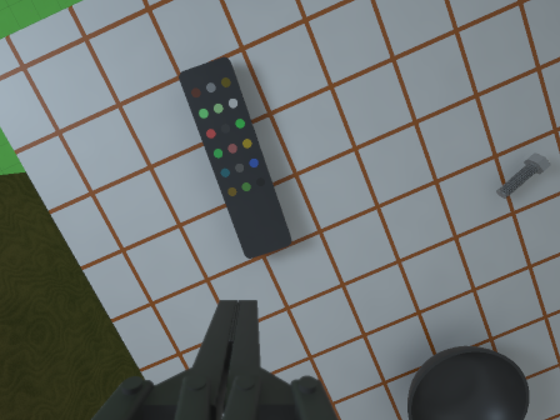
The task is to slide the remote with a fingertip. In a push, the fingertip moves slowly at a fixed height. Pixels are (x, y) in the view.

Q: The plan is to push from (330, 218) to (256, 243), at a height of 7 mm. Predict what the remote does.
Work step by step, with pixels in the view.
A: In the view, it goes mostly left.
The center of mass is at (238, 162).
The push's line passes below the center of mass.
Pushing left, below the center of mass, turns it clockwise.
Answer: It slides, and turns clockwise by about 20° (seen from above).
